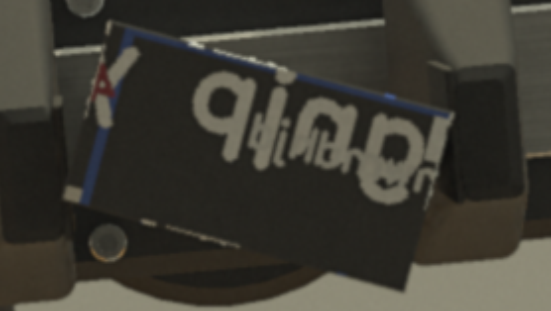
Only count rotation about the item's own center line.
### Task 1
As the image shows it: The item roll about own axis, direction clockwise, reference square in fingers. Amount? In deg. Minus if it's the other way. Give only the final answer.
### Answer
+20
